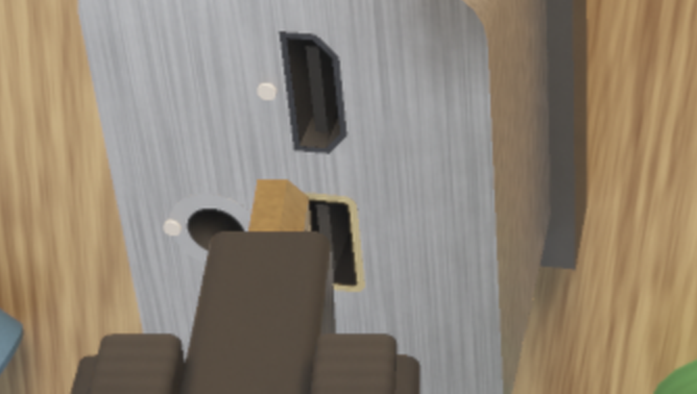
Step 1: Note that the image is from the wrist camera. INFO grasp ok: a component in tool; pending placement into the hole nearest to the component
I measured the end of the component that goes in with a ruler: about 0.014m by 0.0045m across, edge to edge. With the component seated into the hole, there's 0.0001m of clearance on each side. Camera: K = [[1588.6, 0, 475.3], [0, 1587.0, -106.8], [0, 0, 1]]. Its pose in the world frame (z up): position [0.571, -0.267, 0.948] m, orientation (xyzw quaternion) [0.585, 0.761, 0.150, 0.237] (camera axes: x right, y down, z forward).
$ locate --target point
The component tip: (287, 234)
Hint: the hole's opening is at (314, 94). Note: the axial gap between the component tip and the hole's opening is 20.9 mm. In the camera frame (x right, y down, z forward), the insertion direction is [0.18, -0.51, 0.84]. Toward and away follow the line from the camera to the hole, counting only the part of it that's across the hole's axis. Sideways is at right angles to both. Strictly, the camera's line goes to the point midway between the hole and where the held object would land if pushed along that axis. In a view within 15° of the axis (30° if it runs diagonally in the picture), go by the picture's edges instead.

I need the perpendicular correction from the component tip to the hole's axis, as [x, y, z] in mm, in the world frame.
[0.9, -3.1, 0.0]

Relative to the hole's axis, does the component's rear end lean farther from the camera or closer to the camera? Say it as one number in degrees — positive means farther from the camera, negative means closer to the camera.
-3.9

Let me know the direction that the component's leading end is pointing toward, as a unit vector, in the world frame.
[0.04, -0.18, -0.98]

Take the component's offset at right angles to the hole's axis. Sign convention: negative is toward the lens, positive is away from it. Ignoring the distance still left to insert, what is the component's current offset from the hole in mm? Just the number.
-1.4

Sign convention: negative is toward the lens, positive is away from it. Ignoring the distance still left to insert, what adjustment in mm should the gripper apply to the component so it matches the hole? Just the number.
1.4

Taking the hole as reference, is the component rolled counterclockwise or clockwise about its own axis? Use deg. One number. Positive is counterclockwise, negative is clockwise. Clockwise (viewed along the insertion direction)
-2.3

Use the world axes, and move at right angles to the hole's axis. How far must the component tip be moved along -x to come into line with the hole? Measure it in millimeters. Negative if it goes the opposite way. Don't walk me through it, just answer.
-0.9

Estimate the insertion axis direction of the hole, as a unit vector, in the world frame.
[0.00, 0.00, -1.00]
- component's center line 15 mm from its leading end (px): (269, 358)
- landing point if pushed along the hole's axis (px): (344, 96)
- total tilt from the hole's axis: 10.6°
